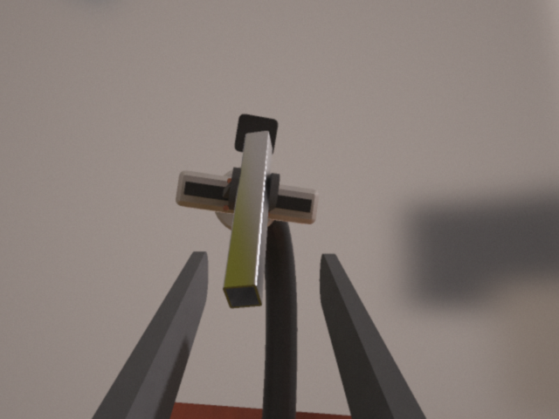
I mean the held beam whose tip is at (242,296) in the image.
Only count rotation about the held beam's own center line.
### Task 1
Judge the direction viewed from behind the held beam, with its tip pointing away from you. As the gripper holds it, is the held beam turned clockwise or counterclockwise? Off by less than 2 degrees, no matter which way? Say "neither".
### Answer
Clockwise
